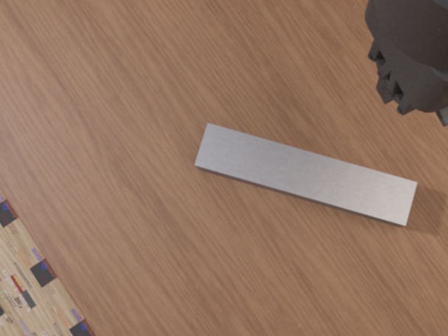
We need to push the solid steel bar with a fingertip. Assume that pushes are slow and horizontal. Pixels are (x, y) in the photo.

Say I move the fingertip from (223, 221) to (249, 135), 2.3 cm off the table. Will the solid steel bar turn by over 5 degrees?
Yes
